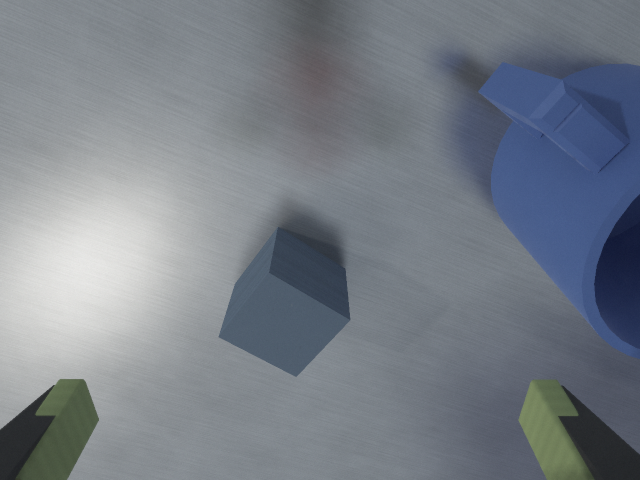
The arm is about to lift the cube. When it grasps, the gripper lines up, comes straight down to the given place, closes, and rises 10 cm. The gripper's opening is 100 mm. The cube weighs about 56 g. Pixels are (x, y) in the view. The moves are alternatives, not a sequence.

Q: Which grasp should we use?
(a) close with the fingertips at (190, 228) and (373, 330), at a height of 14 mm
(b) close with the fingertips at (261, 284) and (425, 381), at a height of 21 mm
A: (a)

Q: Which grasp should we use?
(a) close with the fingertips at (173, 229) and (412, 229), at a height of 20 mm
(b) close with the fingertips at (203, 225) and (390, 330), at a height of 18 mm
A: (b)

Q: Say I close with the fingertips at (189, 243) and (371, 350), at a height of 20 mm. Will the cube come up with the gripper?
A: Yes.

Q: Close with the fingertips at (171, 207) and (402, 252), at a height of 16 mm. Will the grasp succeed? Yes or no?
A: No

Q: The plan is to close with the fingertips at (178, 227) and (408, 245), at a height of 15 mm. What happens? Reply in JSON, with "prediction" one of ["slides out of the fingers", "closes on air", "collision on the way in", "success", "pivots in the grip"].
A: {"prediction": "slides out of the fingers"}

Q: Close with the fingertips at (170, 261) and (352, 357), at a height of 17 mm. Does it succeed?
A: Yes.
